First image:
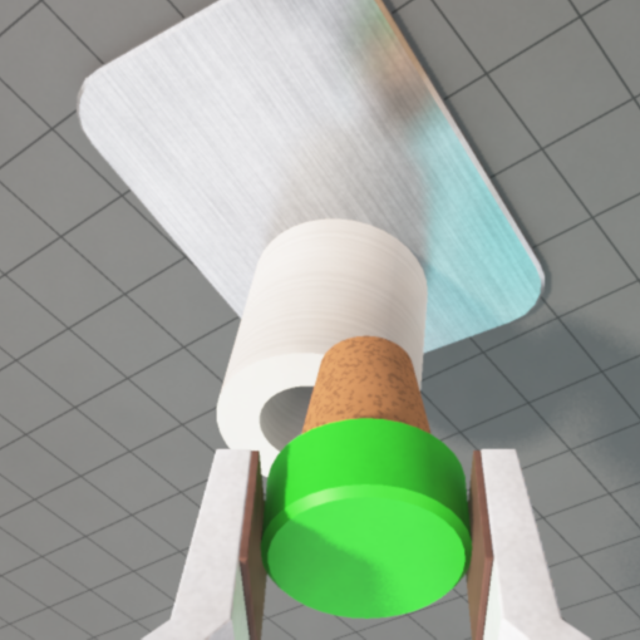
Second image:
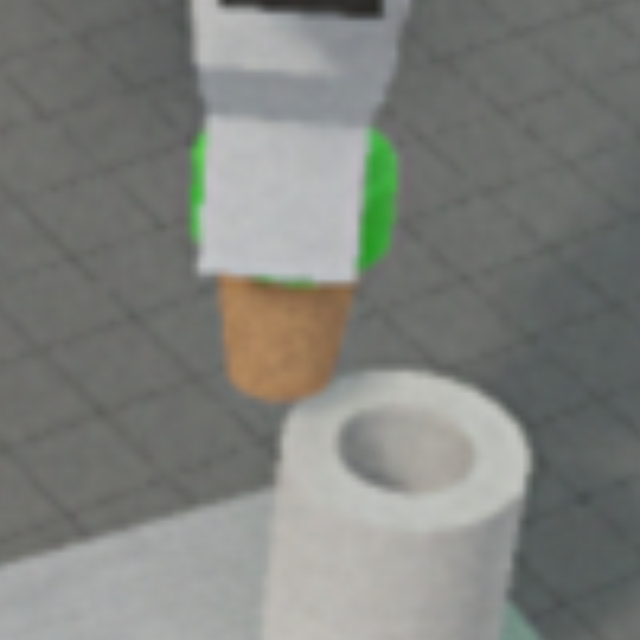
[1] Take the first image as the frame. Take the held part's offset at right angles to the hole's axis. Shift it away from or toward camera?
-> Away

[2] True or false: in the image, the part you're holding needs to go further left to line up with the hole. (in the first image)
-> True

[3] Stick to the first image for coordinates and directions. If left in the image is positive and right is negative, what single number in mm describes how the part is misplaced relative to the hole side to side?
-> -6.3 mm

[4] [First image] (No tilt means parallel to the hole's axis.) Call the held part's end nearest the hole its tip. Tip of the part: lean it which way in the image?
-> Right

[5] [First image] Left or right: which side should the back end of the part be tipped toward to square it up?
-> Left

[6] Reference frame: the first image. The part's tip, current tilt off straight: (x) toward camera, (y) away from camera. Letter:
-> y
